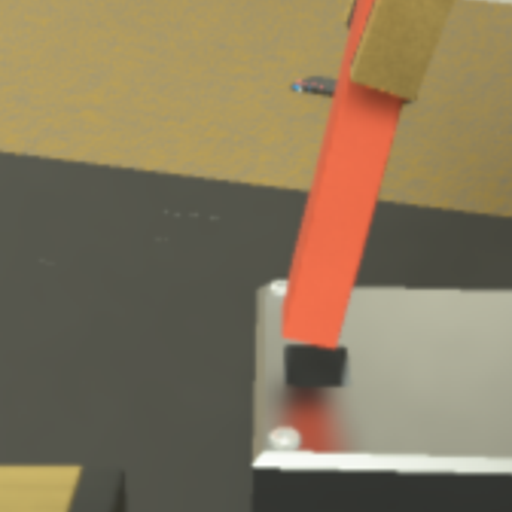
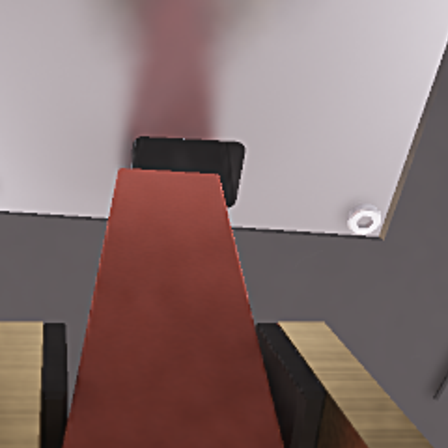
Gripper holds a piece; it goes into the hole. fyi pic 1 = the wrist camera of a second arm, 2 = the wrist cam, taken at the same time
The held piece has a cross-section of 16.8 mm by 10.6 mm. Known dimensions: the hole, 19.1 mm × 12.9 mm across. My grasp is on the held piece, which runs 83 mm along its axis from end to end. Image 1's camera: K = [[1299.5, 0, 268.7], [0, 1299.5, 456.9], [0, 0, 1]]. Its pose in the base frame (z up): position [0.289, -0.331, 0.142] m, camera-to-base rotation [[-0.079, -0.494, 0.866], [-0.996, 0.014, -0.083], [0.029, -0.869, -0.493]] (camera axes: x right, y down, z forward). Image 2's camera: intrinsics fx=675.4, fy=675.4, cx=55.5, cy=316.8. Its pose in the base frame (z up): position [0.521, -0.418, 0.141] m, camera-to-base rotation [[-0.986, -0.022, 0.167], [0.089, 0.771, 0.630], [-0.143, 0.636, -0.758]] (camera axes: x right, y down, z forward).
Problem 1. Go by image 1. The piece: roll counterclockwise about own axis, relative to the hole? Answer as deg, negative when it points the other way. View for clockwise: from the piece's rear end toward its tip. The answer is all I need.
0
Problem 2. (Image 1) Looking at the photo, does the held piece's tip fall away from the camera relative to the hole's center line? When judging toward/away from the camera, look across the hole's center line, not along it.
yes
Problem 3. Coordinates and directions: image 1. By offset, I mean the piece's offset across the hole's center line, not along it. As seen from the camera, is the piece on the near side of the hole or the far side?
far
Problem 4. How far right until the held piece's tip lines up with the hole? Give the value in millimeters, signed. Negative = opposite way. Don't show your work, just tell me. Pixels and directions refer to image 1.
1.9
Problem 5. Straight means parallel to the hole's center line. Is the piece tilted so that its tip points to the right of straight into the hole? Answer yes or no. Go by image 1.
no
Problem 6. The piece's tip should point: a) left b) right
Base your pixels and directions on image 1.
b
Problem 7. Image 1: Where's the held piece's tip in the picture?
[308, 325]
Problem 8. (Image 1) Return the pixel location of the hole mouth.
[316, 365]
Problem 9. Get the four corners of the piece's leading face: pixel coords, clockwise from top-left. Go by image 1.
[282, 303], [333, 313], [336, 348], [282, 337]
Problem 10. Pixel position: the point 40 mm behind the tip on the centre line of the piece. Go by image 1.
[360, 127]
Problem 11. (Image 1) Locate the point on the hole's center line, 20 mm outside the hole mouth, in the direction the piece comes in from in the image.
[321, 269]
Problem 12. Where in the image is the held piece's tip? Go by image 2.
[165, 201]
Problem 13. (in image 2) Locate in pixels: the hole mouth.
[185, 173]
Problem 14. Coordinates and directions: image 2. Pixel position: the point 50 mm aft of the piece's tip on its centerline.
[166, 358]
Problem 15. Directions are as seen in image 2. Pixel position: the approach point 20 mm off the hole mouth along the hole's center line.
[185, 235]
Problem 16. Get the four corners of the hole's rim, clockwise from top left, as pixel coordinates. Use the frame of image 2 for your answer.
[133, 135], [247, 141], [234, 209], [128, 202]
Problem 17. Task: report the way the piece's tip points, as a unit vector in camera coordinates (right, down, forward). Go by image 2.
[0.14, -0.48, 0.87]
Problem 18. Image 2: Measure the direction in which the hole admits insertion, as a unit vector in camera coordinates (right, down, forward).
[0.14, -0.64, 0.76]
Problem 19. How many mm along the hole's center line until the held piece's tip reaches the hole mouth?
7.1 mm
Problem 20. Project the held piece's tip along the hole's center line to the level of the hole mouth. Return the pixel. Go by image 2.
[166, 181]
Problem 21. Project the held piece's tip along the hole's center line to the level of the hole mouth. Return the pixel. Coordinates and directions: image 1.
[307, 358]
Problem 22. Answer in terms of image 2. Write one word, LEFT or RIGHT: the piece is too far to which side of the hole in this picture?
LEFT
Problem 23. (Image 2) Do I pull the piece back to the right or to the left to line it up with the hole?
right
